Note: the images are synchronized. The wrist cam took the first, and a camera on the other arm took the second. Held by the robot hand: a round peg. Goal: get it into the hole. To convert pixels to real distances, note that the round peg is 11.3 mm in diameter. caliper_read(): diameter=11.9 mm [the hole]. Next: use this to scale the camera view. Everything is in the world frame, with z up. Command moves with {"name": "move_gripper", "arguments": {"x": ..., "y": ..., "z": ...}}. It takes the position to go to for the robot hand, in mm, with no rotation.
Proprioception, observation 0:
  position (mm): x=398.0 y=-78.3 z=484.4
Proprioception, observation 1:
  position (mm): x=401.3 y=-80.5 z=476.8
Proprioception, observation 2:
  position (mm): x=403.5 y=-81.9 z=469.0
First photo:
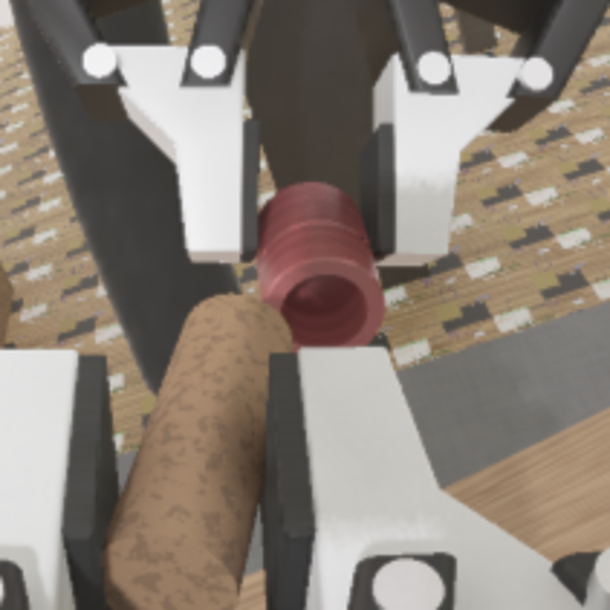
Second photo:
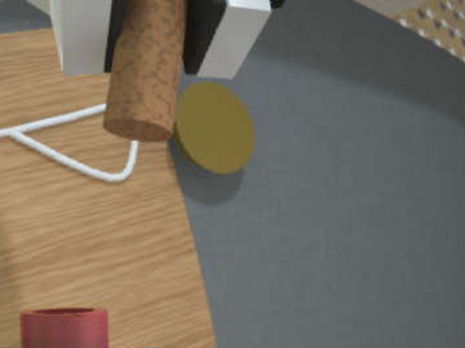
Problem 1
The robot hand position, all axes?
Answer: x=403.5 y=-81.9 z=469.0
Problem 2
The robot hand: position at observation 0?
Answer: x=398.0 y=-78.3 z=484.4
